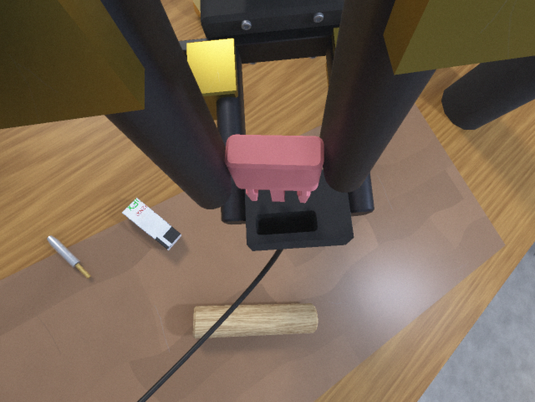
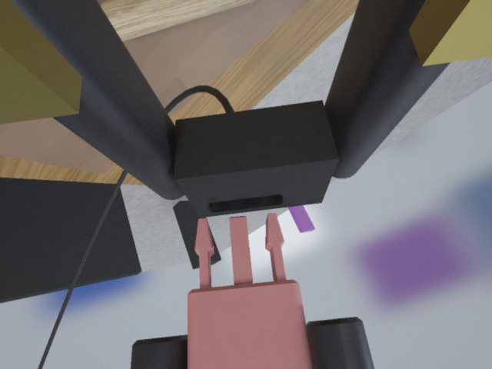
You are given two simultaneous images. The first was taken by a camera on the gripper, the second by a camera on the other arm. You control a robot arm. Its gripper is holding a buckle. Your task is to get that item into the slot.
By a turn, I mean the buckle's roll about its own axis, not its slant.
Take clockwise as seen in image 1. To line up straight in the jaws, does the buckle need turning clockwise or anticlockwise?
anticlockwise
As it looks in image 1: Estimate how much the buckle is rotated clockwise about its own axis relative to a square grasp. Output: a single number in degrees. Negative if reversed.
10
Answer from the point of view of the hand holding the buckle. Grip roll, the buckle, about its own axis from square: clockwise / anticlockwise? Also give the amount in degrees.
clockwise, 10 degrees
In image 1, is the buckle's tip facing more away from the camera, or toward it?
away
